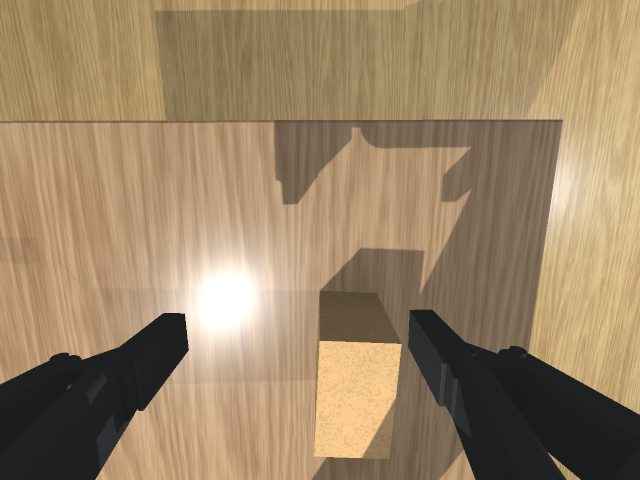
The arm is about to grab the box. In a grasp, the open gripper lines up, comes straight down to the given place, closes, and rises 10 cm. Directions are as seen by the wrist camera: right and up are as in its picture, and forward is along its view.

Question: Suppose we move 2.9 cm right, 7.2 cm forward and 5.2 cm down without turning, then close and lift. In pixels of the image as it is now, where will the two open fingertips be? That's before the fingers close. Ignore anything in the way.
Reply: (278, 378) and (420, 376)

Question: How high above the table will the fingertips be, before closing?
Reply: 4.7 cm

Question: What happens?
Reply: It's held firmly, and lifts cleanly.
